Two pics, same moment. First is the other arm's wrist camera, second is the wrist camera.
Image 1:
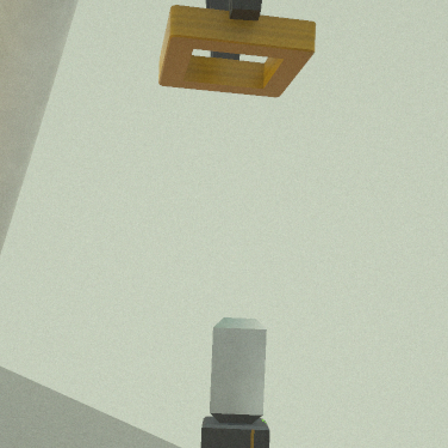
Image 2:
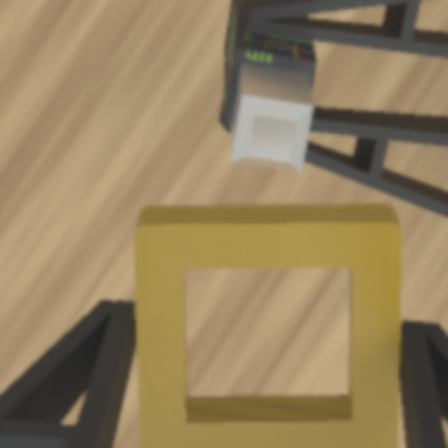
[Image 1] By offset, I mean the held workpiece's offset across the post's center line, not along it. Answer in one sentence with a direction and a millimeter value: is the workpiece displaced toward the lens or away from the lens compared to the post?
It is displaced 0.9 mm away from the lens.
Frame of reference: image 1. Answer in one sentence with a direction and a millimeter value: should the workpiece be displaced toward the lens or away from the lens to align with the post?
It should be displaced 0.9 mm toward the lens.
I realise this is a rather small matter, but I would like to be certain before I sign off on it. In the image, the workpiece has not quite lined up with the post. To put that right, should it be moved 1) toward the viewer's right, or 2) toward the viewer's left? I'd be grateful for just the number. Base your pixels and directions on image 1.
1
